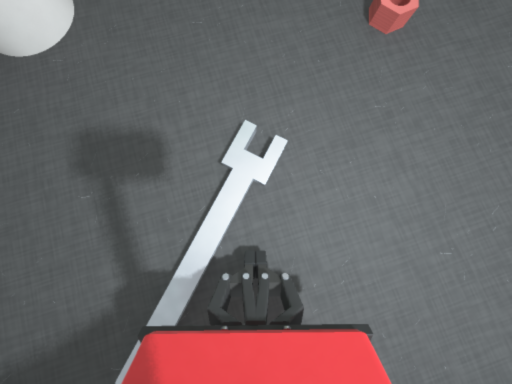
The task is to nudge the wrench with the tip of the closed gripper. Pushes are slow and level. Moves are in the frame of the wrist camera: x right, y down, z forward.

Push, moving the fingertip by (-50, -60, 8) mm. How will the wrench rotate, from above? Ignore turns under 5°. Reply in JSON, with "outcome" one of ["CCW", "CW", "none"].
{"outcome": "CCW"}

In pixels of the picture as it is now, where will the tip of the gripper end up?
(202, 192)
